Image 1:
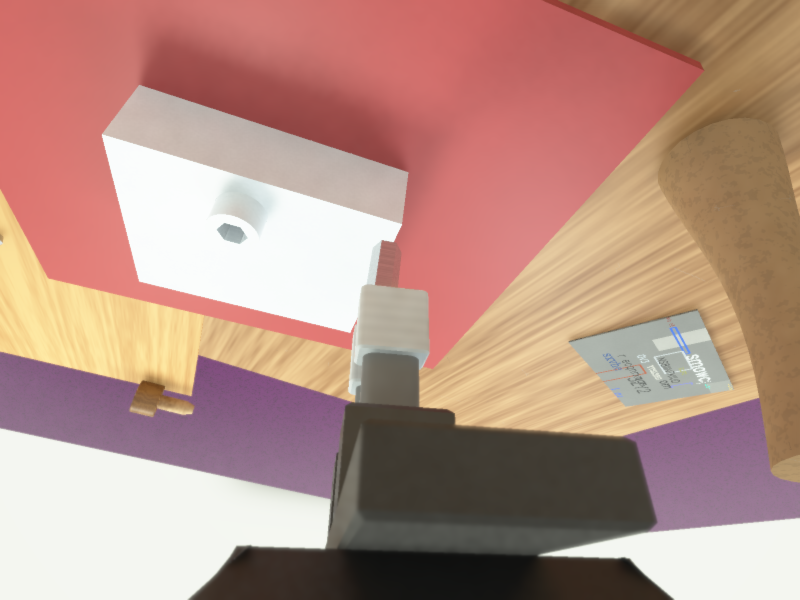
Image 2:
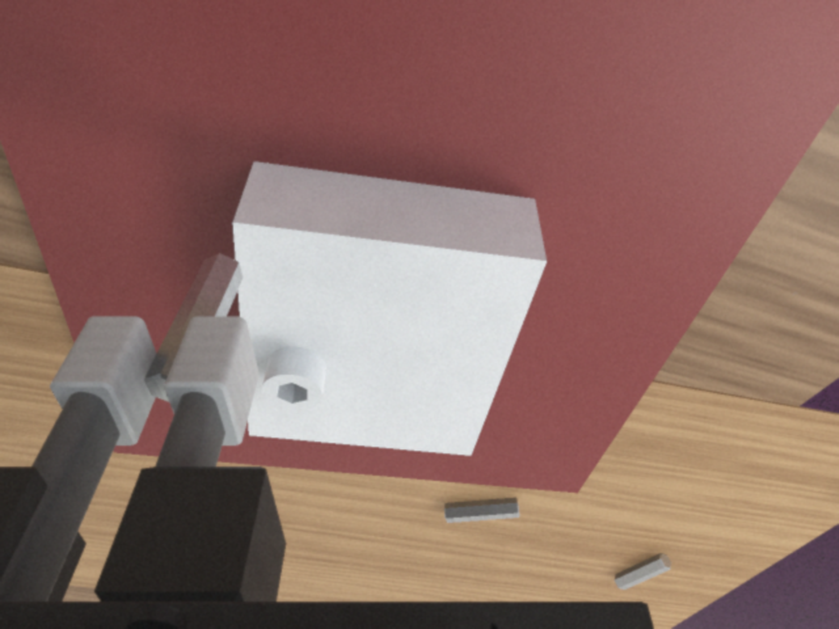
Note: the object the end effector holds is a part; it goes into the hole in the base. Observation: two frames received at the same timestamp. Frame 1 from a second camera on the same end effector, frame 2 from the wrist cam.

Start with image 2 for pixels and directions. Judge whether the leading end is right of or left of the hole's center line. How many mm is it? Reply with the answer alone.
20.2 mm left
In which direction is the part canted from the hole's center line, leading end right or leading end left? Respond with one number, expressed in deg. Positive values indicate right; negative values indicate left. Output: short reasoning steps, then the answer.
Leading end at (224,266)
10 mm back along its center line: (207,303)
If it were straight, that would be at (212,303)
The difference has a component of 4.8 px left
At about 5.69 px/mm, that's 4.8 / 5.69 = 0.8 mm
Its back end leans asin(0.8 / 10) = 5° that way, so its leading end points right
Answer: 5
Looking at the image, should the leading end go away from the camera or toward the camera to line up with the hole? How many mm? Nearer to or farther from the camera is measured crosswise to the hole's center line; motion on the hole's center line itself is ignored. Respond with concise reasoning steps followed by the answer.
Image 2: leading end at (224,266), hole at (292,393)
Image 1: leading end at (387,249), hole at (232,233)
Let g be the gap along the axis, d the offset away from image 2's camera, and s the offset to the right in image 2
s ≈ -20.2 mm
In image 2 it looks -22.0 mm out along the axis: 0.81 g + 0.58 d + 0.05 s = -22.0
In image 1 it looks 37.3 mm across the axis (right is positive): -1.0 d + 0.03 s = 37.3
Solving: g = 1.2 mm, d = -37.9 mm
Answer: 37.9 mm away
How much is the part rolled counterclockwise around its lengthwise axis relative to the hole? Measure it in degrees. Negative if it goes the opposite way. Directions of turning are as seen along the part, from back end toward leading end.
9
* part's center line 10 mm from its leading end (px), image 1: (383,276)
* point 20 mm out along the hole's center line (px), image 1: (208,292)
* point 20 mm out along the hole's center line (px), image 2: (278,465)
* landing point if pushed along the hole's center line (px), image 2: (226,262)
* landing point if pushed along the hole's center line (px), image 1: (387,245)
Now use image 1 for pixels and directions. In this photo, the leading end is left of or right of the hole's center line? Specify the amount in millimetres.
40.7 mm right
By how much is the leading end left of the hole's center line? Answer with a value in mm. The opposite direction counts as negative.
-40.7
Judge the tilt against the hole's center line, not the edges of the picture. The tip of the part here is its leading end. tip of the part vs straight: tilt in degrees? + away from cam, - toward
+5°
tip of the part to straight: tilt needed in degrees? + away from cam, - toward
-5°
